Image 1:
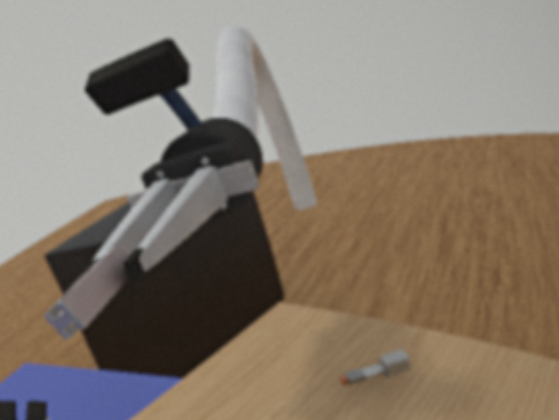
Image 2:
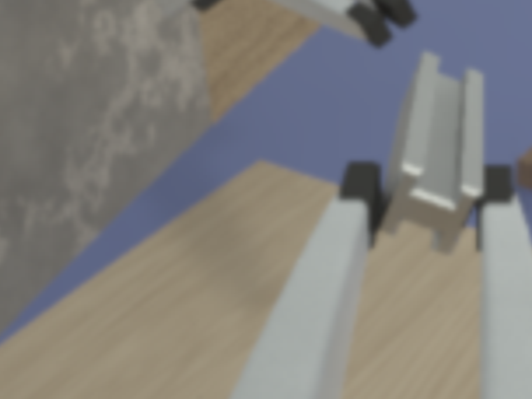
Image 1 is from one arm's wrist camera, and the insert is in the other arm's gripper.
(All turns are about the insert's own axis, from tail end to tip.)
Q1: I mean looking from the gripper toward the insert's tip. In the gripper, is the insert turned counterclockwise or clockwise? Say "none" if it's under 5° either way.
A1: clockwise
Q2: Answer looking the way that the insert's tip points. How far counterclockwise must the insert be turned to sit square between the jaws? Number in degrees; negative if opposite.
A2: 22
